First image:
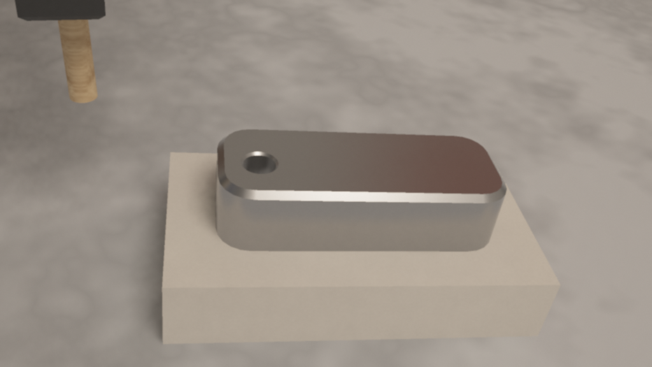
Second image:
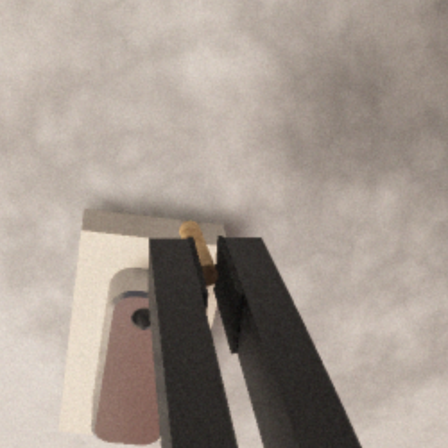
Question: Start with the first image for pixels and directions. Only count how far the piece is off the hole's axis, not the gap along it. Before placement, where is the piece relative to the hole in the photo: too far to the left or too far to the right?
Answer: It's too far to the left.
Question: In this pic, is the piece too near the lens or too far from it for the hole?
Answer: Too far
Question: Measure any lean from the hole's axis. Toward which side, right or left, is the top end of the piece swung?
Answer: left
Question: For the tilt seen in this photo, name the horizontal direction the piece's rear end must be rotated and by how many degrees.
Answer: Right, 3°
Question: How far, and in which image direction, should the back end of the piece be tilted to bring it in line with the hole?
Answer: 3° to the right
